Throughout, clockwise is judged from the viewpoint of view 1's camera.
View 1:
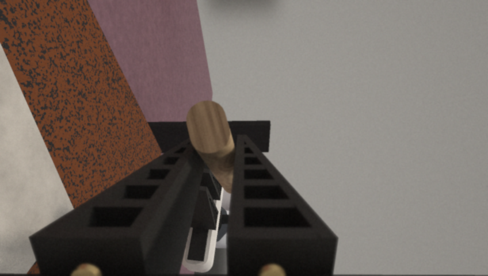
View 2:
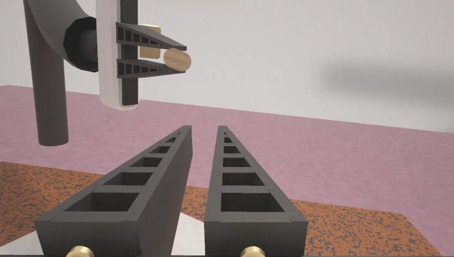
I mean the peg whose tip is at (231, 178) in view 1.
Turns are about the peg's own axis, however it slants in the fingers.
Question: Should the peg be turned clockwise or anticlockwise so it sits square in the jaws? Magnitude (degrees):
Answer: clockwise, 16°

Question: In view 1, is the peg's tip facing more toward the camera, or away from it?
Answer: away
